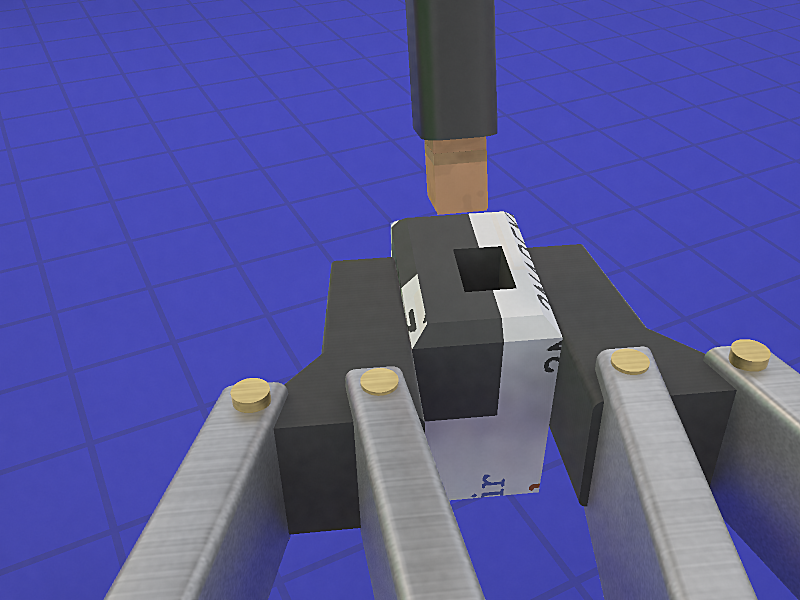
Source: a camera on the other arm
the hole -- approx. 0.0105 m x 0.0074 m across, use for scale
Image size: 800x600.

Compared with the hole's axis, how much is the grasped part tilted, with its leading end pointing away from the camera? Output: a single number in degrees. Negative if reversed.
-17
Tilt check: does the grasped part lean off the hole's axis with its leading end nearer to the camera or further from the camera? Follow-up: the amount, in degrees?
17° nearer
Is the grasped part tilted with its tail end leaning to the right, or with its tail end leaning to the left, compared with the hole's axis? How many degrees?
5° left
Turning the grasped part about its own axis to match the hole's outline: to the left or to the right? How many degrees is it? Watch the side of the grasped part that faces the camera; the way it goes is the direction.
0°
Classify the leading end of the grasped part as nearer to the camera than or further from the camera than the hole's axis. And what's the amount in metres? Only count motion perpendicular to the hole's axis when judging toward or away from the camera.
0.0012 m nearer
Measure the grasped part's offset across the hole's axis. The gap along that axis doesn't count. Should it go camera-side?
No.
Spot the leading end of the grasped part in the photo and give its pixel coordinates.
(456, 204)
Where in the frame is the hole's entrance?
(483, 268)
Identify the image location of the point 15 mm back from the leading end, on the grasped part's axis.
(451, 89)
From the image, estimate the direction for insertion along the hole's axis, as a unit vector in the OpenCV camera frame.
[0.01, 0.78, 0.62]
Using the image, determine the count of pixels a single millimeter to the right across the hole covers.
7.0
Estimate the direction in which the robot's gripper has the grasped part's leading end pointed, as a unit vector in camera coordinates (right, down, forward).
[0.07, 0.93, 0.35]
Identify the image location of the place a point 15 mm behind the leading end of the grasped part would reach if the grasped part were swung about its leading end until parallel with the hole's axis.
(460, 99)
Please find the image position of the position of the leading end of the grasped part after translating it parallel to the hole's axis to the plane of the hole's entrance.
(454, 271)
